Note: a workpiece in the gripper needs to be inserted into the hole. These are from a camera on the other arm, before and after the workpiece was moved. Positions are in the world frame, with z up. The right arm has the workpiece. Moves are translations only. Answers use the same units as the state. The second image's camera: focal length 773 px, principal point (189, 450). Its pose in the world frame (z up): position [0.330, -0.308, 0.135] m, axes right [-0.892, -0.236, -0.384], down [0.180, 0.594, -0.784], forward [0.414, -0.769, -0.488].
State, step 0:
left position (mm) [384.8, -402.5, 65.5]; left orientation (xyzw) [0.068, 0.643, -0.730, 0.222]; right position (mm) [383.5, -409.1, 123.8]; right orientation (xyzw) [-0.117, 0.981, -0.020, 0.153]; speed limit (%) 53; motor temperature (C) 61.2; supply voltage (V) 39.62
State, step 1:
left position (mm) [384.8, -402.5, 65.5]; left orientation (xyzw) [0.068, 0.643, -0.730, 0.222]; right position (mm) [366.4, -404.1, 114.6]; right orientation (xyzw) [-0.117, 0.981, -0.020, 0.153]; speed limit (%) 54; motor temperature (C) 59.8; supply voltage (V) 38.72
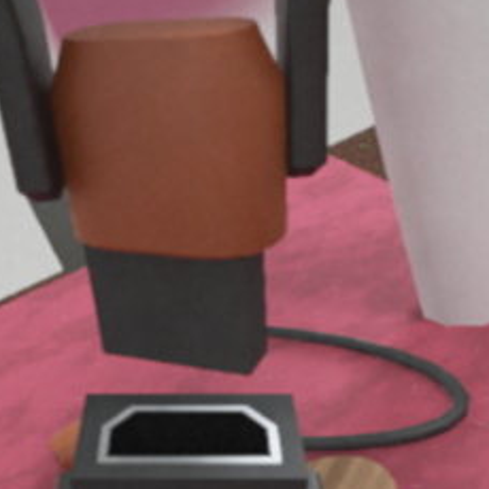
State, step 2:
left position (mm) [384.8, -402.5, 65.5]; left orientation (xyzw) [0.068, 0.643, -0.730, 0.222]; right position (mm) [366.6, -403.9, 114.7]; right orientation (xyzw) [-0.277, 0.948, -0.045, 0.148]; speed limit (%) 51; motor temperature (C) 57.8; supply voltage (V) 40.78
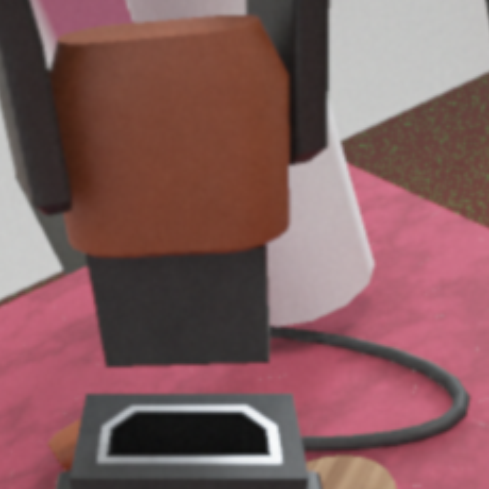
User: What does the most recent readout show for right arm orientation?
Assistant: [-0.277, 0.948, -0.045, 0.148]

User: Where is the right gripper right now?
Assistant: [366.6, -403.9, 114.7]

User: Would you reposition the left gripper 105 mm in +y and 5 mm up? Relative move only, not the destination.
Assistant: [0.0, 105.0, 5.0]

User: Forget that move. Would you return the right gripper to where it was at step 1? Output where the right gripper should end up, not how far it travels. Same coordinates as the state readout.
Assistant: [366.4, -404.1, 114.6]
